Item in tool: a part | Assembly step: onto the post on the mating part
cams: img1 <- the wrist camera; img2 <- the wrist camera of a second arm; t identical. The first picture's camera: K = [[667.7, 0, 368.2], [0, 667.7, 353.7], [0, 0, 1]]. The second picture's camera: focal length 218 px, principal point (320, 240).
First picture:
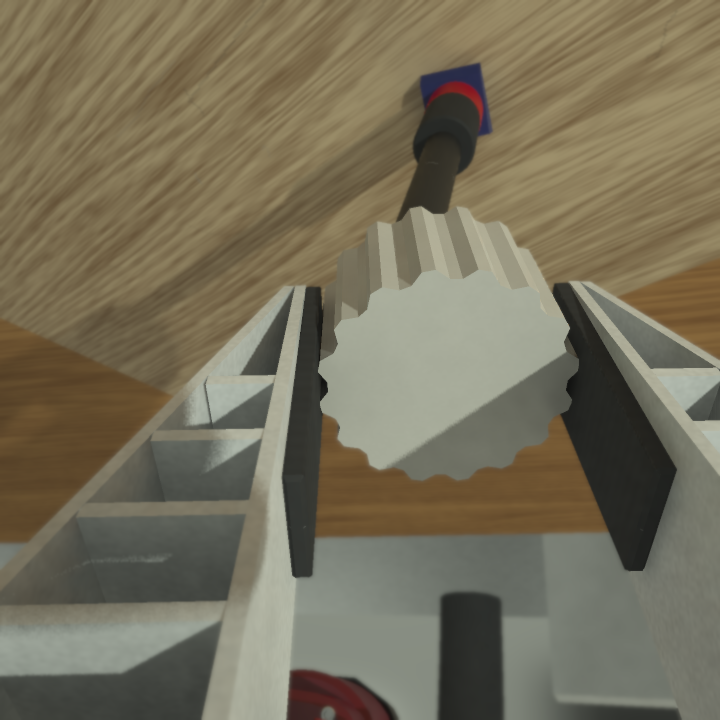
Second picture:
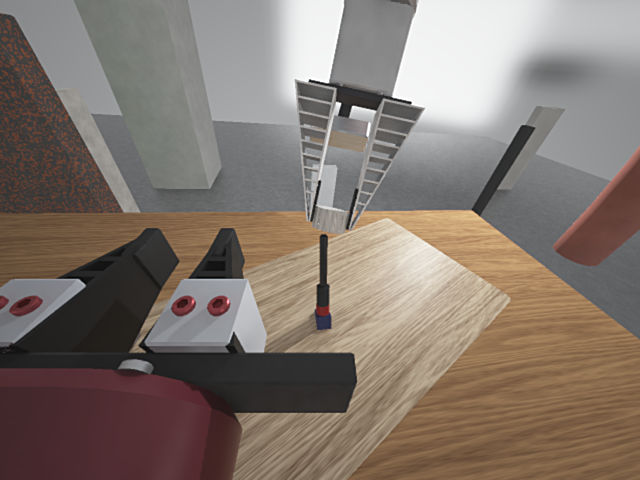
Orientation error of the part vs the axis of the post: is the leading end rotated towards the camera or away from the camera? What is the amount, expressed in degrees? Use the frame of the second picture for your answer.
0.8° towards
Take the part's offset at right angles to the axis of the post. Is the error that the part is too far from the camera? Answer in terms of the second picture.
No
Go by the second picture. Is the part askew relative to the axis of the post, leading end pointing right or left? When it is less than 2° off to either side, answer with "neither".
left
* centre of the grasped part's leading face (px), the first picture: (432, 309)
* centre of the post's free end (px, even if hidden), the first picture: (410, 257)
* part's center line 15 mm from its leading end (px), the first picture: (442, 361)
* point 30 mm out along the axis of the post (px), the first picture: (378, 360)
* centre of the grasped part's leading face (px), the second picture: (328, 229)
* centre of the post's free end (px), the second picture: (323, 234)
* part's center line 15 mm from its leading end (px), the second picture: (331, 214)
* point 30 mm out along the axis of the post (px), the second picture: (324, 205)
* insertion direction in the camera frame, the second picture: [-0.01, 0.97, 0.24]
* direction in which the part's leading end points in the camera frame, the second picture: [-0.21, 0.95, 0.23]
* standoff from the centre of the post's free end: 7.0 mm
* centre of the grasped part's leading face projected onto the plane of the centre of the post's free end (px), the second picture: (328, 235)
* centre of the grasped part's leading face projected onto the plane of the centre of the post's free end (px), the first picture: (436, 288)
